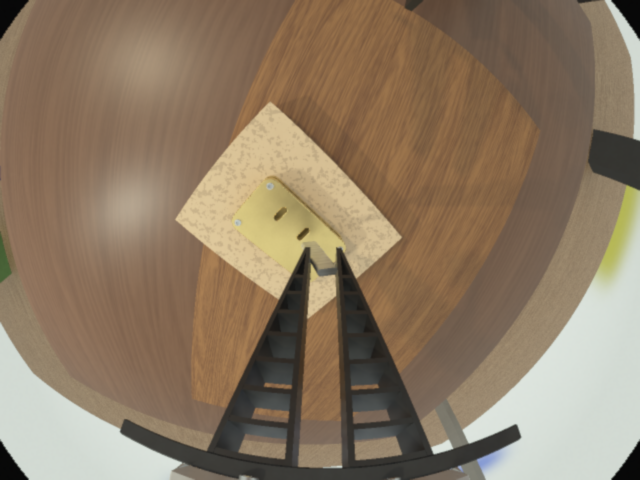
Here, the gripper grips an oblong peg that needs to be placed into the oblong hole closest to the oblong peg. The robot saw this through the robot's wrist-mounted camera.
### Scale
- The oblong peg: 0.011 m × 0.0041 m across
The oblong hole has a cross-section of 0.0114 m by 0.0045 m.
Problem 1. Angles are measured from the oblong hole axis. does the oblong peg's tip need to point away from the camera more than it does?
no
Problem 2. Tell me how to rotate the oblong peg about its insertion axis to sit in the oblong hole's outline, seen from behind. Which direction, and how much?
Counterclockwise, 44 degrees
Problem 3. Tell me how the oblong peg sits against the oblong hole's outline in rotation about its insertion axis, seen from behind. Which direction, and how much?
Clockwise, 44 degrees
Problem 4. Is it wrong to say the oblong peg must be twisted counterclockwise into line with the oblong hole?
No
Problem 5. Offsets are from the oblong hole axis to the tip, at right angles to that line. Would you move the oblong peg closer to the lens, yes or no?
Yes
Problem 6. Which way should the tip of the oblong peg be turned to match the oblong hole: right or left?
Right
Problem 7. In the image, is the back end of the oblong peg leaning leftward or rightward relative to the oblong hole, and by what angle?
Rightward, 8°
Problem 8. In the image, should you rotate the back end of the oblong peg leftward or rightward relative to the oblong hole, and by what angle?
Leftward, 8°
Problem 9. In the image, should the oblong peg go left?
Yes
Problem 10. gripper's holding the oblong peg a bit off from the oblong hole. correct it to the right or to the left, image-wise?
to the left
